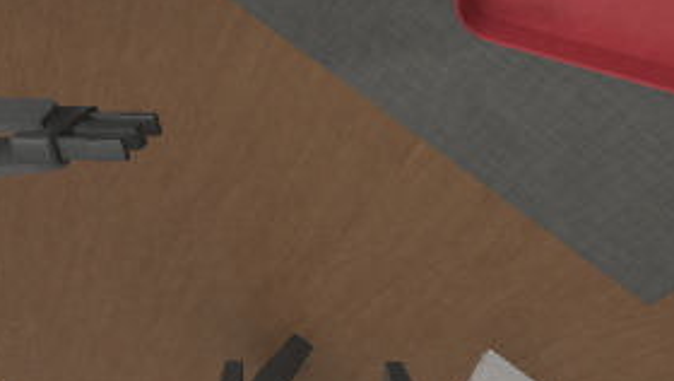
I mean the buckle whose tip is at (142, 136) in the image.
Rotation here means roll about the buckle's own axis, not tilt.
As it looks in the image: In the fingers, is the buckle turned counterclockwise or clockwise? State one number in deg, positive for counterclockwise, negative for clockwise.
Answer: -12
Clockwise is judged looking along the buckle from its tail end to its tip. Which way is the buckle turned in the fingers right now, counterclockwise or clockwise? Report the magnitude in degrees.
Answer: Counterclockwise, 12 degrees
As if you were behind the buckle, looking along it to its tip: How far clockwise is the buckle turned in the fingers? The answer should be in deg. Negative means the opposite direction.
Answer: -12
